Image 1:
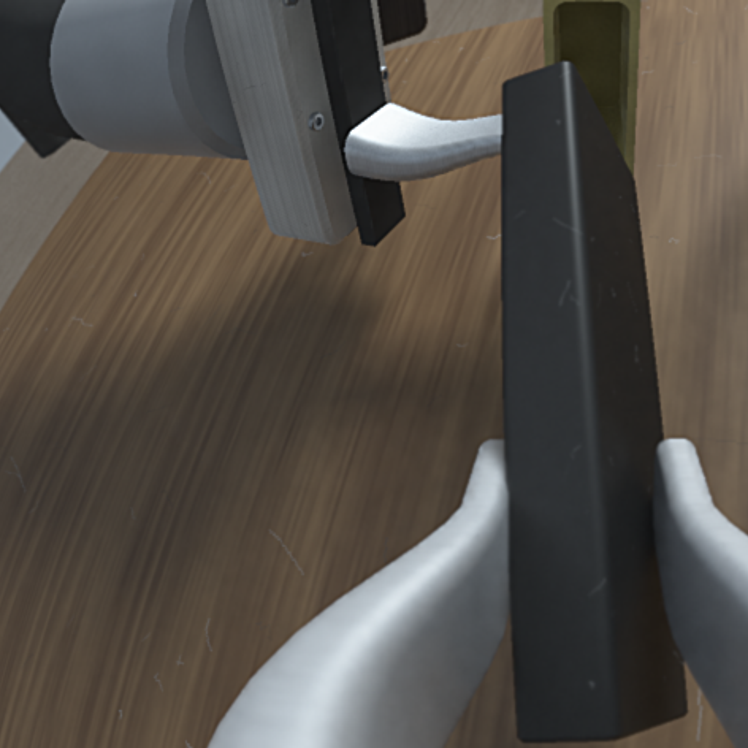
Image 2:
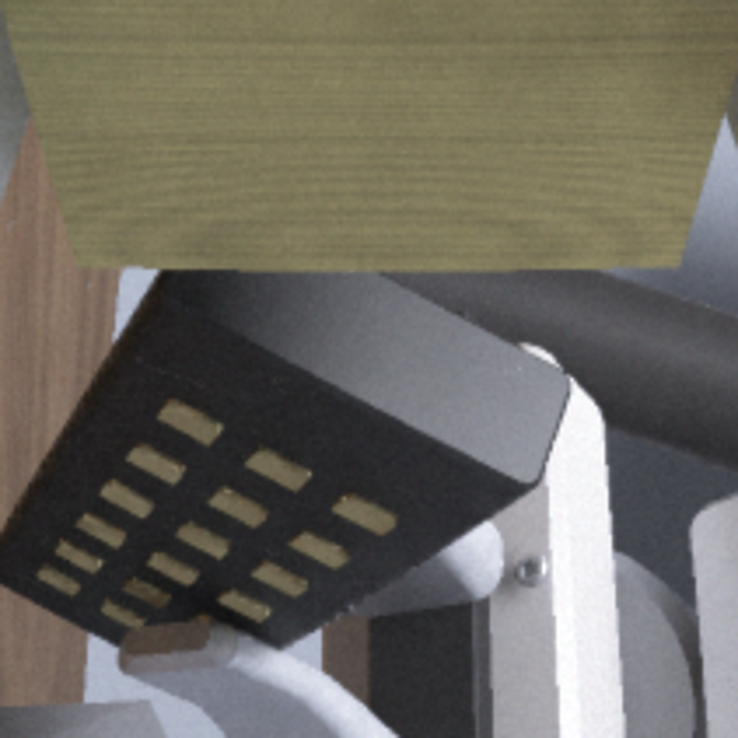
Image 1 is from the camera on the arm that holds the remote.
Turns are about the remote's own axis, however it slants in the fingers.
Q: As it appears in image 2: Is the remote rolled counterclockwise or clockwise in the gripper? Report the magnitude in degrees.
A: Clockwise, 20.3°

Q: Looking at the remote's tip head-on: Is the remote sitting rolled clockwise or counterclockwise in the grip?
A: Clockwise

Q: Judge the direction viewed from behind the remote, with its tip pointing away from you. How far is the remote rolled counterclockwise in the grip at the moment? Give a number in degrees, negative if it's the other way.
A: 20.3

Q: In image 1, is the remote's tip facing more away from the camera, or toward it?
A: Away

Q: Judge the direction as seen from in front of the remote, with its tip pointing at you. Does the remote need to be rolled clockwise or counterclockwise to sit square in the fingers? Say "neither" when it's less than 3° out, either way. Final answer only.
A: Counterclockwise
